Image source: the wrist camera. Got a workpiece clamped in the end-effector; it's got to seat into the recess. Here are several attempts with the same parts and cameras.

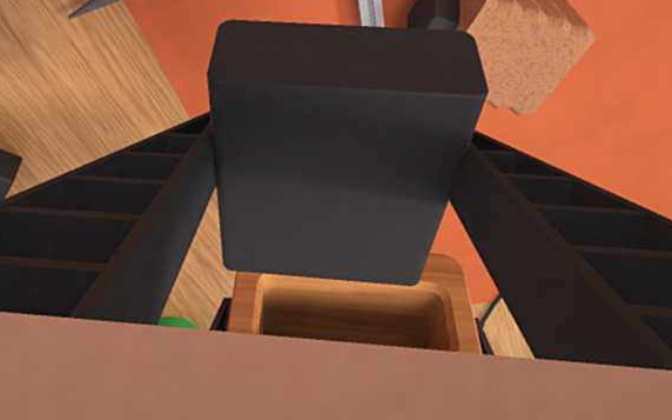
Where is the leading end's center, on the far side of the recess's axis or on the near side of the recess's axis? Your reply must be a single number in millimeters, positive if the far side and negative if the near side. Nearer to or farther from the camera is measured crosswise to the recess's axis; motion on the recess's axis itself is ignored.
2.9
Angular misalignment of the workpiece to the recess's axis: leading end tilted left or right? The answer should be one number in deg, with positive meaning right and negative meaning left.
-2
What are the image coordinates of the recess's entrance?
(353, 312)

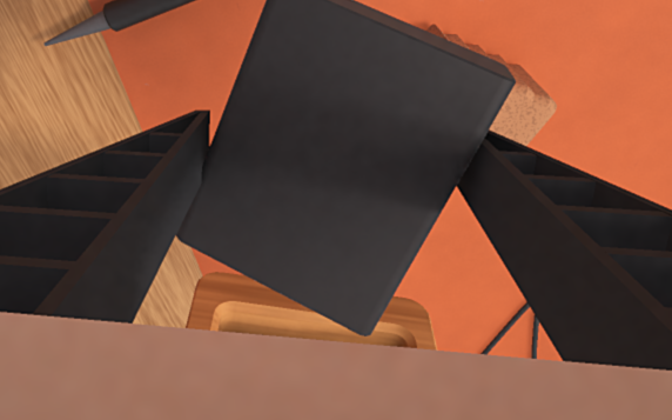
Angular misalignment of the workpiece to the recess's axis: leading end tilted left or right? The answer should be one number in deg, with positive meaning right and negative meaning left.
-14
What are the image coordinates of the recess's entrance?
(314, 347)

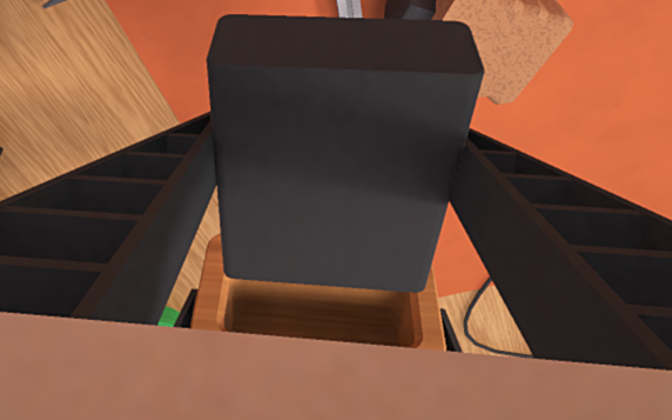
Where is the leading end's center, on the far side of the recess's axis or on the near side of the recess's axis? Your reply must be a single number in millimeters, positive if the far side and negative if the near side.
0.8
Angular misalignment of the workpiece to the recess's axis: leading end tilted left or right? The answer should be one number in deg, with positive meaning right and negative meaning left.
0
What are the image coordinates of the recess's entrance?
(318, 303)

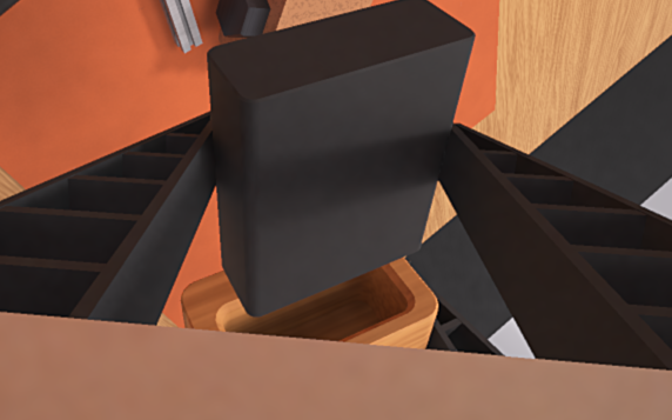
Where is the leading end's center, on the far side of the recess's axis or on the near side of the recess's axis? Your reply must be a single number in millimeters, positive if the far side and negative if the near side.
-0.4
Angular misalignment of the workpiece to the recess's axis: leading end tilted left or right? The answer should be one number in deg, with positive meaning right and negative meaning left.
0
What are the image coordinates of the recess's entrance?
(316, 308)

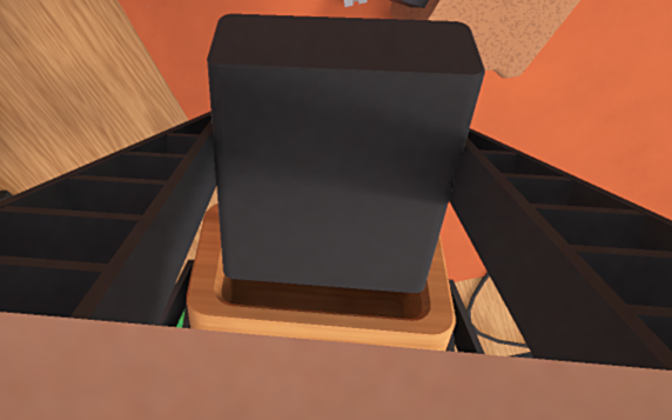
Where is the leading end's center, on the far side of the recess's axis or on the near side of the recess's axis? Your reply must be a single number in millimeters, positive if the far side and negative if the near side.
0.0
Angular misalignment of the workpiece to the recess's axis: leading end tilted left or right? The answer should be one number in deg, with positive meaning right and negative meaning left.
0
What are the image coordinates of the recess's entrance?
(320, 272)

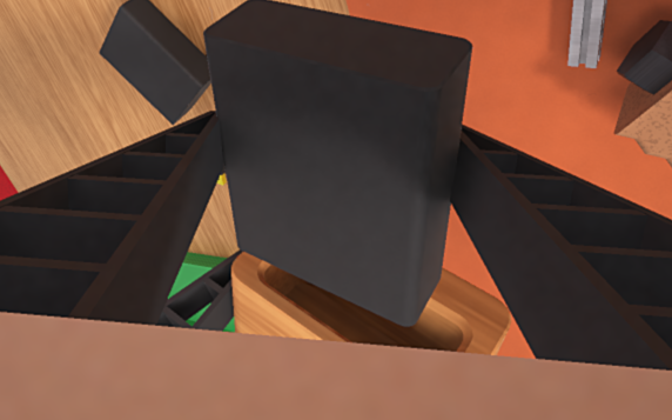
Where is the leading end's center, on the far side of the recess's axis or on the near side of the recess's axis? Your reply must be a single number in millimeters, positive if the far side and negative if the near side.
1.9
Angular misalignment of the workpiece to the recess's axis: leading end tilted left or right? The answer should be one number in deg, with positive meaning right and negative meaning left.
5
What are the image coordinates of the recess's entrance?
(359, 299)
